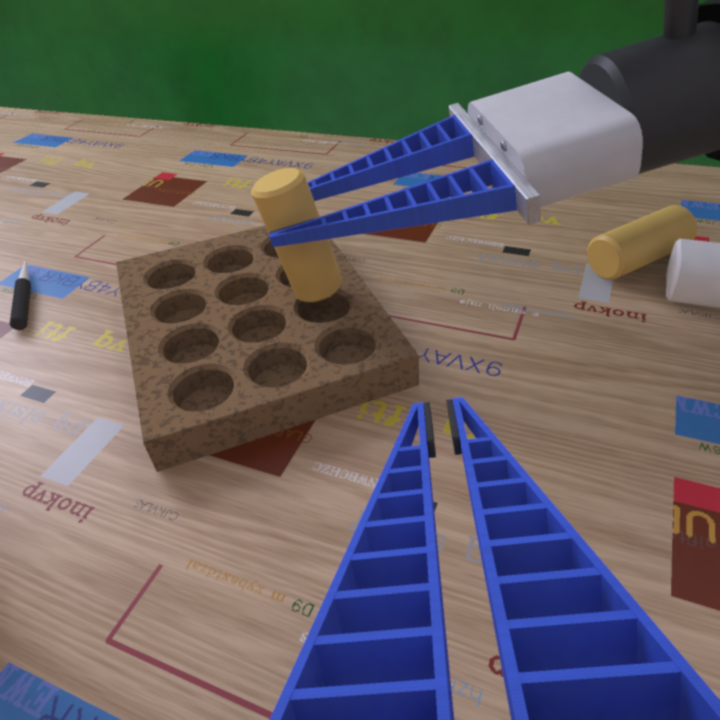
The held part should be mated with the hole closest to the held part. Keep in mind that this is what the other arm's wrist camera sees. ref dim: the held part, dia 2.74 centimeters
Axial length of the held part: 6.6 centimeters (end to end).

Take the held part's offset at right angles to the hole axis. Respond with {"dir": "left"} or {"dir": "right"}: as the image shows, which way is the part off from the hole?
{"dir": "left"}
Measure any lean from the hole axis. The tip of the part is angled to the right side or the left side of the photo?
It is angled to the right side.
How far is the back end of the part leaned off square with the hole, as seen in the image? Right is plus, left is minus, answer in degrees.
-12°
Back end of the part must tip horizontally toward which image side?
Right
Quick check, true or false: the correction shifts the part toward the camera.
True
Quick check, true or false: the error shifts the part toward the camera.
False
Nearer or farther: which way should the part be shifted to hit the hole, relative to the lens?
Nearer
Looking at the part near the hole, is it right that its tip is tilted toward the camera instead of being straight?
Yes
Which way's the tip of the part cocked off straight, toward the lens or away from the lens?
Toward
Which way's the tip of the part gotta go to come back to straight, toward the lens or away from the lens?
Away
